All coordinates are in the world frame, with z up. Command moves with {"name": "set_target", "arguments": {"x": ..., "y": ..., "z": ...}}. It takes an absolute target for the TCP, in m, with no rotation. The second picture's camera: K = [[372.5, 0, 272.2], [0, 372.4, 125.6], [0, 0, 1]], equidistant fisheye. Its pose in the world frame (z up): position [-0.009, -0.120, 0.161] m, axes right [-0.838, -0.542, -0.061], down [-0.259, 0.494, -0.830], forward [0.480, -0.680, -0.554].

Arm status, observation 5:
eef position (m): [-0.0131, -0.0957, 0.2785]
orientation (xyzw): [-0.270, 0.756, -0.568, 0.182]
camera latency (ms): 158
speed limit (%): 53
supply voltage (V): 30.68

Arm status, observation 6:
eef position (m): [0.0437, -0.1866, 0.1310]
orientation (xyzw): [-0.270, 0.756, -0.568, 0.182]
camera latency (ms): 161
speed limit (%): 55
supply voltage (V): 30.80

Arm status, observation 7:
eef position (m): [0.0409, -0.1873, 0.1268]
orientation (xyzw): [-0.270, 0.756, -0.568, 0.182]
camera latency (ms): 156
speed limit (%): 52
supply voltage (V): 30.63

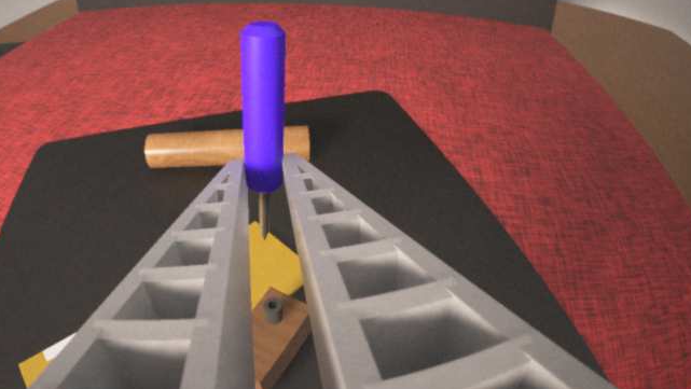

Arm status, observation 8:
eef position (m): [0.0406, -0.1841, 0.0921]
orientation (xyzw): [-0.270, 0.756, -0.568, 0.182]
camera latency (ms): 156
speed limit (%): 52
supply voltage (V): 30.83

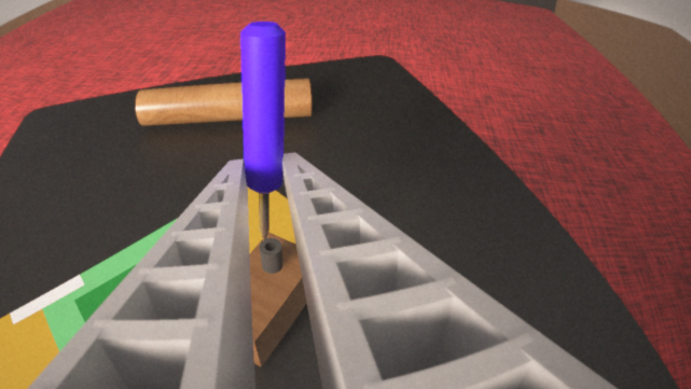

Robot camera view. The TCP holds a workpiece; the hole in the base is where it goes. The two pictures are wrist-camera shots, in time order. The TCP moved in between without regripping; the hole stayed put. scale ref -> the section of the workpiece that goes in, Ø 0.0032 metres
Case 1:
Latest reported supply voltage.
30.83 V
